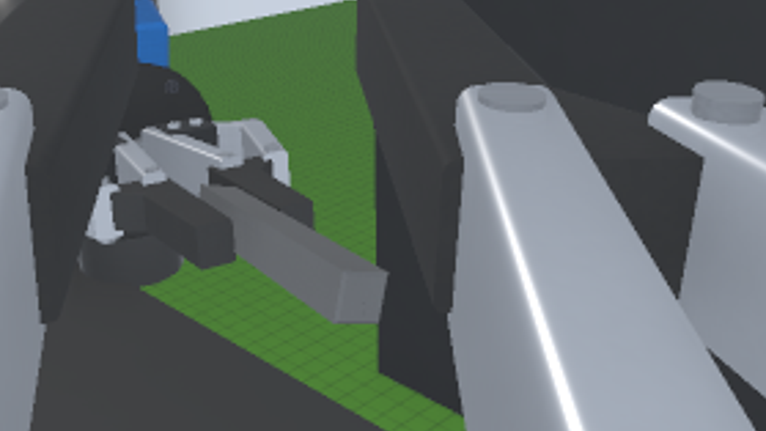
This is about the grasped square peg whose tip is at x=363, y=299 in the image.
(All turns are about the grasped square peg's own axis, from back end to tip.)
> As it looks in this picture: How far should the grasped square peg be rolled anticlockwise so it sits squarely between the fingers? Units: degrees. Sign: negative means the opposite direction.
16
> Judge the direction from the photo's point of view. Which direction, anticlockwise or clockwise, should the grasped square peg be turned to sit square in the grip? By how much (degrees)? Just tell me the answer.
anticlockwise, 16 degrees
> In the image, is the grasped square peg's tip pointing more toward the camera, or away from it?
toward
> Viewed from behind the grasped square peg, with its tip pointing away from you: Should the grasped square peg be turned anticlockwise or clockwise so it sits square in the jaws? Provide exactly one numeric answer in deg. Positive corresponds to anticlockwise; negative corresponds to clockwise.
-16
